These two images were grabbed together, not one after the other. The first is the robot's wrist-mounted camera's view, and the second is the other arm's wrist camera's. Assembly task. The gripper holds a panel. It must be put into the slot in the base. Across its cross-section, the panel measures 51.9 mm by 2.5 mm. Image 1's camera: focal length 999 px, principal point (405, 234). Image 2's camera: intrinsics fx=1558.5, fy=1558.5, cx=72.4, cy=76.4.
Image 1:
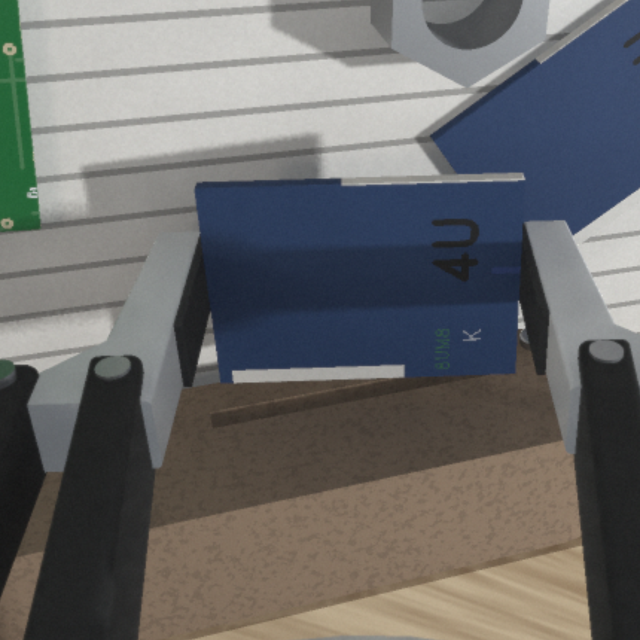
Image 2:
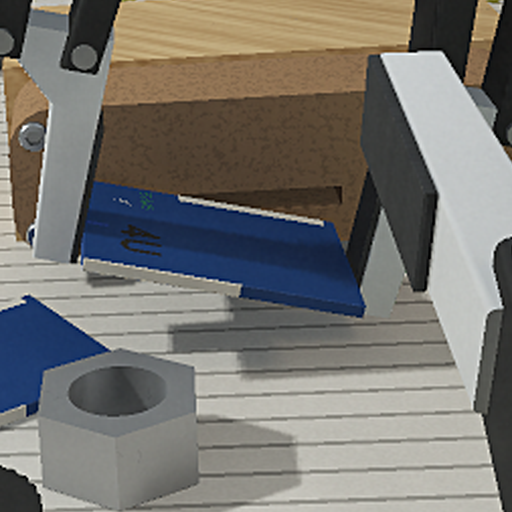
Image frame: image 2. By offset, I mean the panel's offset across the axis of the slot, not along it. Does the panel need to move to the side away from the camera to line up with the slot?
Yes
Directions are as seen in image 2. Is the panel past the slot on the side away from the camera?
No
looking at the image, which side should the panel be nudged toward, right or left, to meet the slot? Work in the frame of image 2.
right
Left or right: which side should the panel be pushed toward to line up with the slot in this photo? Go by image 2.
right
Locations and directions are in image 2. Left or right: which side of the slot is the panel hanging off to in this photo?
left
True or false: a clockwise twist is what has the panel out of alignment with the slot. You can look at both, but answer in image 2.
True
